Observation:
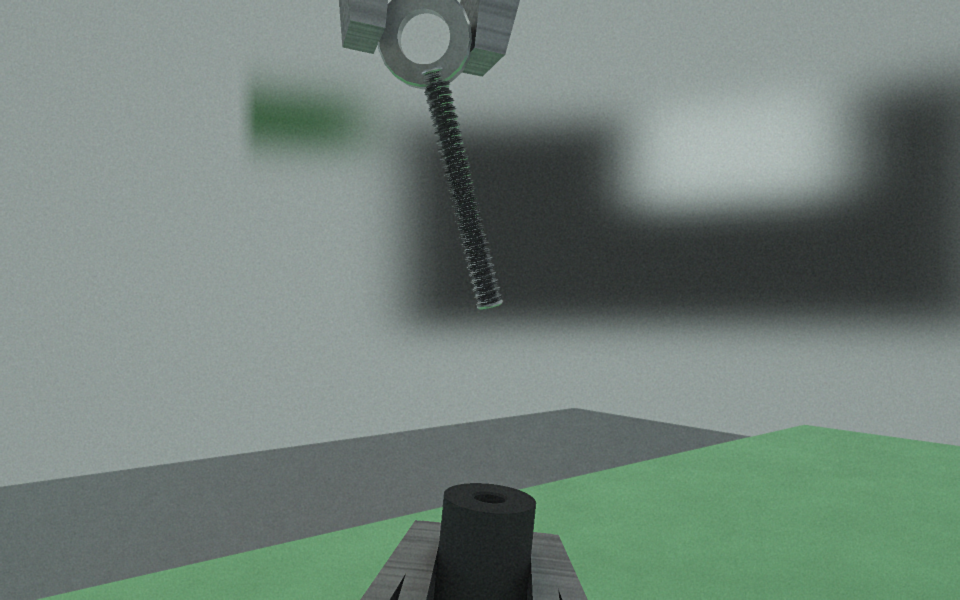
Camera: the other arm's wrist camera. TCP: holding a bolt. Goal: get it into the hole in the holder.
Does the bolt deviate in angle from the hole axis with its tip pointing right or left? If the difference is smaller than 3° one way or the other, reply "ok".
Right

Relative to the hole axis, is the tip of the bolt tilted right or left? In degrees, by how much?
Right, 19°

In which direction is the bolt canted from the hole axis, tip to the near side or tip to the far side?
Far side

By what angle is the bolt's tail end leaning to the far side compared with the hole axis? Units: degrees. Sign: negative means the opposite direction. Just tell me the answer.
-9

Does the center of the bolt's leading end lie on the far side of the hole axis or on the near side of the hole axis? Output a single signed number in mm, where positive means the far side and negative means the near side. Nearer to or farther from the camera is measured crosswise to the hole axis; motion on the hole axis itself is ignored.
+1.1

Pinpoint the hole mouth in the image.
(490, 497)

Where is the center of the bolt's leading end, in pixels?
(490, 306)

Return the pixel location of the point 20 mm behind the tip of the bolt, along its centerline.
(456, 169)

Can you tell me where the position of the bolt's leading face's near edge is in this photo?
(490, 308)

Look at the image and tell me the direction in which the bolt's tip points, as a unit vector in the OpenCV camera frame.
[0.24, 0.96, 0.15]

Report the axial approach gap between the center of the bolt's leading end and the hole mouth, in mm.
27.4 mm

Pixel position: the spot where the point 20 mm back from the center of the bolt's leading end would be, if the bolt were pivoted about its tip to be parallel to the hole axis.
(503, 168)

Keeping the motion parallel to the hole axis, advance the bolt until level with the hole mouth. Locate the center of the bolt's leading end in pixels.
(472, 492)
